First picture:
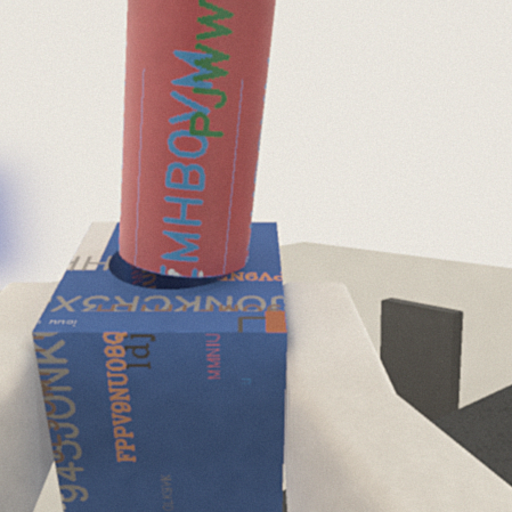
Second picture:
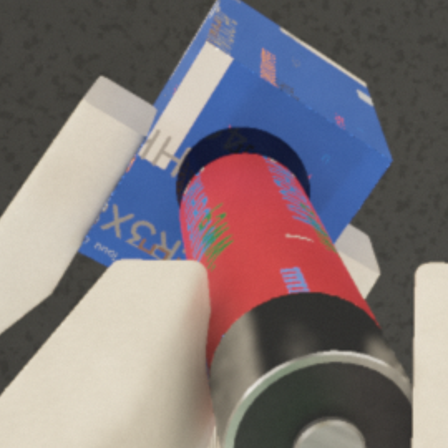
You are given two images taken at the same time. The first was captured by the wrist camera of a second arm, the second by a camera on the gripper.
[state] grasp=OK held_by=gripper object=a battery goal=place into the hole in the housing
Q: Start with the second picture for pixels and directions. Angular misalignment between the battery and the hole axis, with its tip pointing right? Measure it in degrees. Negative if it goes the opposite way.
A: -8

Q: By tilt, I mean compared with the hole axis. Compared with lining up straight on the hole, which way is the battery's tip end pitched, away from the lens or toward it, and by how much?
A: Away from the lens, 2°

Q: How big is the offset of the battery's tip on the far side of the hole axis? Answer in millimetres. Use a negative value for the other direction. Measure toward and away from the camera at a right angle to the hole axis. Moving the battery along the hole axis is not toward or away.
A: 2.9
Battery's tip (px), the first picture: (183, 256)
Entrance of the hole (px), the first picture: (174, 260)
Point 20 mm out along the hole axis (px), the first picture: (166, 123)
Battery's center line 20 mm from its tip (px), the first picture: (194, 112)
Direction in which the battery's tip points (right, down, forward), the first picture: [-0.11, 0.92, 0.39]
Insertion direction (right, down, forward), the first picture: [0.00, 0.88, 0.48]
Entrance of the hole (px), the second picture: (243, 191)
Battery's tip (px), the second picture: (244, 214)
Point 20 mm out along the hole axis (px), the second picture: (239, 241)
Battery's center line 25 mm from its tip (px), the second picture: (267, 278)
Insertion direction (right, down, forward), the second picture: [-0.14, -0.42, 0.90]
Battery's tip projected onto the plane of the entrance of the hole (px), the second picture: (244, 210)
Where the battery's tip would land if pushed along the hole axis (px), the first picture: (184, 267)

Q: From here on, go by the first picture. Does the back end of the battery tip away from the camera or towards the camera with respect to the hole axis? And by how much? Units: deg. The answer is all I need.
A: 5° away

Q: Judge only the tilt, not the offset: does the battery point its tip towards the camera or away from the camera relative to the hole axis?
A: Towards

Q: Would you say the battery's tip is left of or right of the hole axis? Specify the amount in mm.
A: 1.3 mm right
